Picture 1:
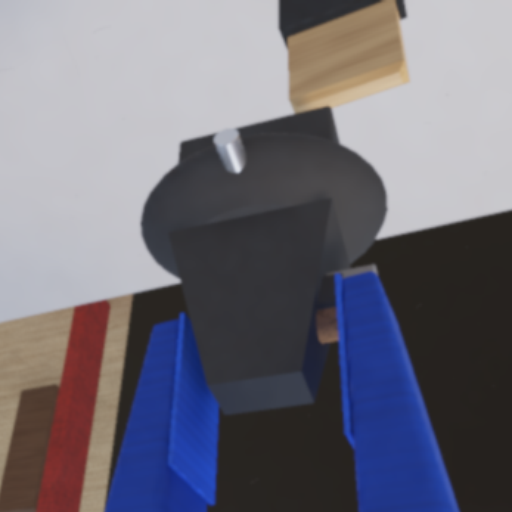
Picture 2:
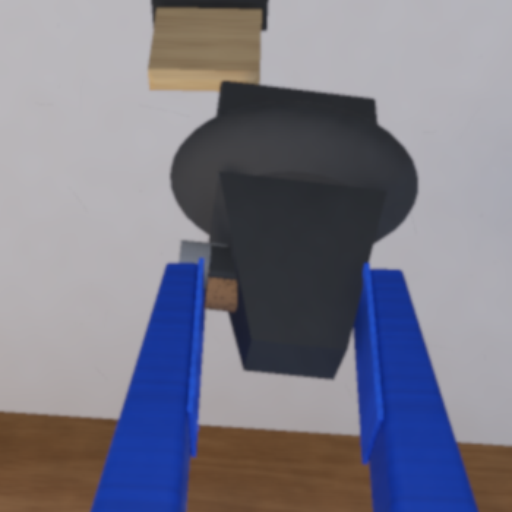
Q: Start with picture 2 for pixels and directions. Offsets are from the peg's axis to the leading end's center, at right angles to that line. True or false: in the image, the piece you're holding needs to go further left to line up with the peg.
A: True
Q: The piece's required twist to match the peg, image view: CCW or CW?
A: CCW
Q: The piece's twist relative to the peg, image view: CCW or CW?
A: CW
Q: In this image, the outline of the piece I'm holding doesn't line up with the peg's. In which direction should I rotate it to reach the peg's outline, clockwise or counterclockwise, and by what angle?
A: Counterclockwise, 6°.
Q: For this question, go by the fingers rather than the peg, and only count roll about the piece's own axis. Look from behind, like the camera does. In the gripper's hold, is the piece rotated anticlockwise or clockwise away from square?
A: It's rotated clockwise by 6 degrees.
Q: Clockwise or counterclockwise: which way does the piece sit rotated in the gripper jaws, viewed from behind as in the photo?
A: Clockwise
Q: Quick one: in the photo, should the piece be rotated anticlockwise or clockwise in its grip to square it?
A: It should be rotated anticlockwise in its grip.
